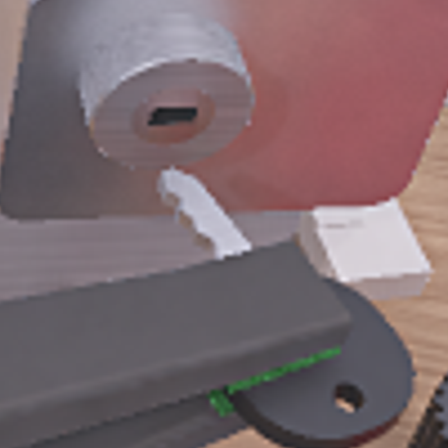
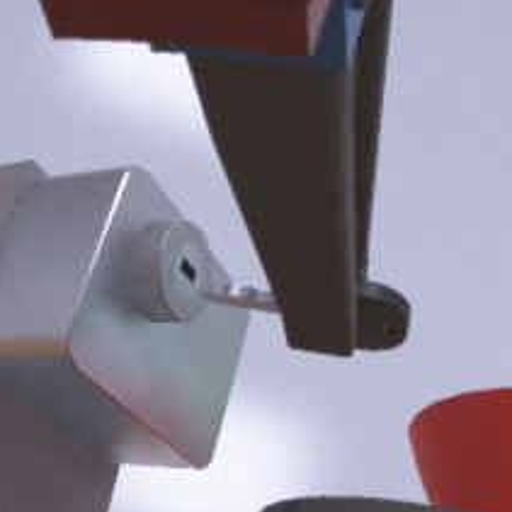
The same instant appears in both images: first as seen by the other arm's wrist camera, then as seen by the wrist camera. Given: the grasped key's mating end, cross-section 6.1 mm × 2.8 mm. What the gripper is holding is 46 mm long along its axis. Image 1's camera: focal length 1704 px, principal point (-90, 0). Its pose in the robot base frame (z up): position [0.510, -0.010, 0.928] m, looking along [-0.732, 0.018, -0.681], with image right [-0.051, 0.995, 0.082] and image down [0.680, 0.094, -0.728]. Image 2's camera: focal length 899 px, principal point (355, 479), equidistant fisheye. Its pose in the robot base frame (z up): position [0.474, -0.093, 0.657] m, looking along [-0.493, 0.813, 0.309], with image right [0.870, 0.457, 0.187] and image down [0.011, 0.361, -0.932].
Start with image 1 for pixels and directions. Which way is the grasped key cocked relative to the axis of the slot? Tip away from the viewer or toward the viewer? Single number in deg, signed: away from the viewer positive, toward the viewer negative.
-7
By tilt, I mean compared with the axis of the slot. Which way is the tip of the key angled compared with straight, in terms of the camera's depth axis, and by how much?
Toward the camera, 7°
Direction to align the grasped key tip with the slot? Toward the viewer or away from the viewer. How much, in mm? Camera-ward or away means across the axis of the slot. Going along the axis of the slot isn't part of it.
5.0 mm toward
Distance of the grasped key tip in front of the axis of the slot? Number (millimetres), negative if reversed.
-5.0
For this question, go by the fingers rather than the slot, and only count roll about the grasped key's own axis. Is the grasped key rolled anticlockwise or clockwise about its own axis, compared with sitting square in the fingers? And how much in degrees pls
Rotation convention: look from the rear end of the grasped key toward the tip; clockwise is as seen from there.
0°
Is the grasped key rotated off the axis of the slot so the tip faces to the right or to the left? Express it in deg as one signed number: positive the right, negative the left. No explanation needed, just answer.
-19
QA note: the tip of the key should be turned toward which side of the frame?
Right
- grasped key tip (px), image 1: (165, 176)
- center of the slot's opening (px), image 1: (173, 116)
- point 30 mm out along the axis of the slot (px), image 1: (226, 287)
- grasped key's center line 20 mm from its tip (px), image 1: (247, 281)
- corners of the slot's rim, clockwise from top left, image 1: (152, 108), (198, 107), (193, 123), (147, 125)
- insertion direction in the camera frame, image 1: [-0.12, -0.69, 0.72]
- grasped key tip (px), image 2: (201, 288)
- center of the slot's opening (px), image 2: (188, 270)
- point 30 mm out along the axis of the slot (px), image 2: (309, 266)
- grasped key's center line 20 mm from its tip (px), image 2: (290, 303)
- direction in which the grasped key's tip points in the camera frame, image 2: [-0.98, -0.19, 0.02]
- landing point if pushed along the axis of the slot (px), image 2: (178, 289)
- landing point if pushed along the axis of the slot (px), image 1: (155, 144)
